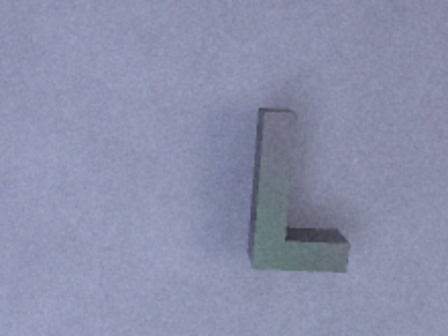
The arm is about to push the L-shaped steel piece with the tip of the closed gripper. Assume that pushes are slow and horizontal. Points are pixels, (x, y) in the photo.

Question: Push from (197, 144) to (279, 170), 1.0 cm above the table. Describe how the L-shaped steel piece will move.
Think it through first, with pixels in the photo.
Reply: In the photo, it goes mostly right.
The center of mass is at (282, 207).
The push's line passes above the center of mass.
Pushing right, above the center of mass, turns it clockwise.
Answer: It slides, and turns clockwise by about 30° (seen from above).
